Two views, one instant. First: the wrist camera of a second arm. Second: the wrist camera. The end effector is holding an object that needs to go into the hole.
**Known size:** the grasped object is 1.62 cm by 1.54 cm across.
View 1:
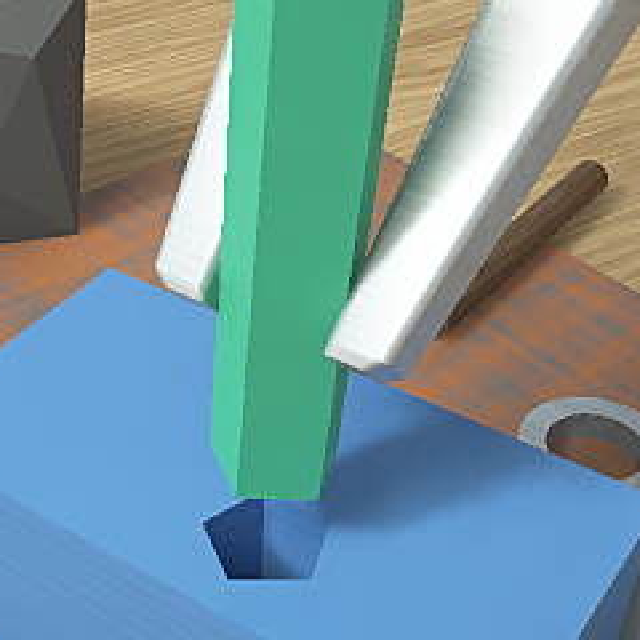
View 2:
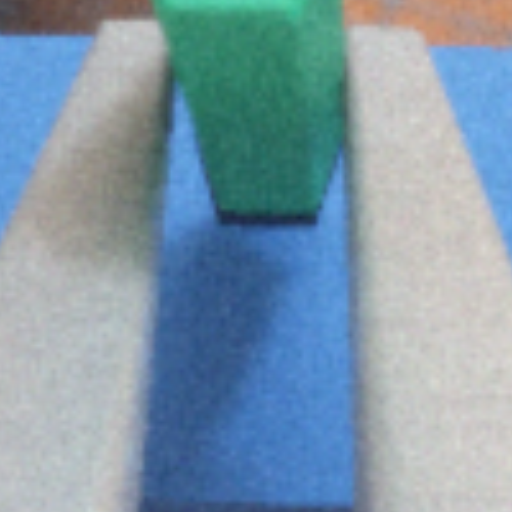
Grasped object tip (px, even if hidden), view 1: (274, 464)
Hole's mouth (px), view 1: (267, 537)
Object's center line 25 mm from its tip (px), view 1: (290, 308)
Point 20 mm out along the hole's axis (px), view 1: (271, 424)
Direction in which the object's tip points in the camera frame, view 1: [-0.04, 0.74, 0.67]
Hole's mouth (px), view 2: (268, 162)
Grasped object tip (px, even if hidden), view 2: (270, 149)
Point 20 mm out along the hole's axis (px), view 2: (270, 120)
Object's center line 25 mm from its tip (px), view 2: (259, 90)
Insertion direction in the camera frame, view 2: [0.01, 0.34, 0.94]
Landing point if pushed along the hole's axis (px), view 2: (269, 173)
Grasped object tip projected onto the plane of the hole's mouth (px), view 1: (271, 531)

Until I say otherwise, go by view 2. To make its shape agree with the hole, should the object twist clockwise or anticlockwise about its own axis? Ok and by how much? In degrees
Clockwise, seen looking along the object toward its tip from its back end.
0°

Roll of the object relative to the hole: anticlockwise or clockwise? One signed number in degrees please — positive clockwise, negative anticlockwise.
0

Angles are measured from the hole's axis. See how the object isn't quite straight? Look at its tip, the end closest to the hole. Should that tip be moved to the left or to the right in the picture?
Left

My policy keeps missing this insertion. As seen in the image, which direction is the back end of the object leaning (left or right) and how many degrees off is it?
Left, 3 degrees

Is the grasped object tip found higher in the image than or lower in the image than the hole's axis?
Lower

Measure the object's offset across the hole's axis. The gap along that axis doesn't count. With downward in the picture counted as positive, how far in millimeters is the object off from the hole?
+1.3 mm

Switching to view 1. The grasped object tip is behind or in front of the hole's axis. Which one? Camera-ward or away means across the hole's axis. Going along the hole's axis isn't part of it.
Behind

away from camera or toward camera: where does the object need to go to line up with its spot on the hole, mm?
toward camera, 1.1 mm
